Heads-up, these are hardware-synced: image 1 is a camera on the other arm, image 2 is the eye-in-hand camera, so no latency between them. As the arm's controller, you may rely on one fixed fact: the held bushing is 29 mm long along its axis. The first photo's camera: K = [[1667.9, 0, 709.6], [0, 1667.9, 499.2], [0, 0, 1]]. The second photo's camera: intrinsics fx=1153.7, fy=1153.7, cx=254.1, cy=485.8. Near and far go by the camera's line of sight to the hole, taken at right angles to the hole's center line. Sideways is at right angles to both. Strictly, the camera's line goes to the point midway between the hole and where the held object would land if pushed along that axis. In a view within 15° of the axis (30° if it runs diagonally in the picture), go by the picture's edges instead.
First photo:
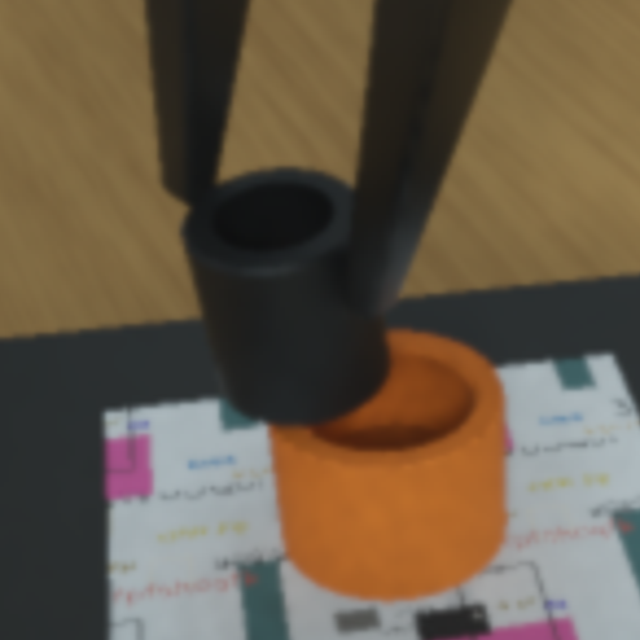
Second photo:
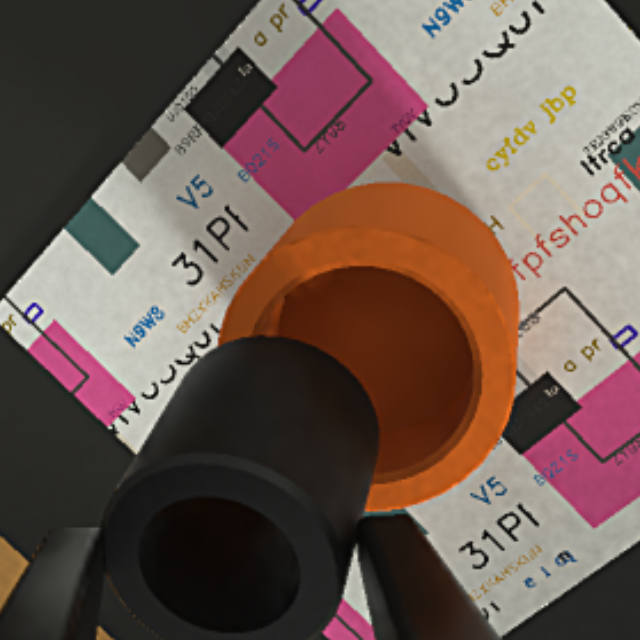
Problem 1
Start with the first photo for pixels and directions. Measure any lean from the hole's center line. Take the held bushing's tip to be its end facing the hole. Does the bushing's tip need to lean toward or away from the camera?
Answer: It needs to lean toward the camera.
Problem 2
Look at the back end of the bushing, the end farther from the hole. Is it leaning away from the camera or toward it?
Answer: Toward it
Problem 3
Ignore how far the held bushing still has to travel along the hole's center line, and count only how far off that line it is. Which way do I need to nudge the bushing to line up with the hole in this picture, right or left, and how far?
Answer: Right, 12.0 mm
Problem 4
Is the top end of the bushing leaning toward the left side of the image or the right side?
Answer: Left side
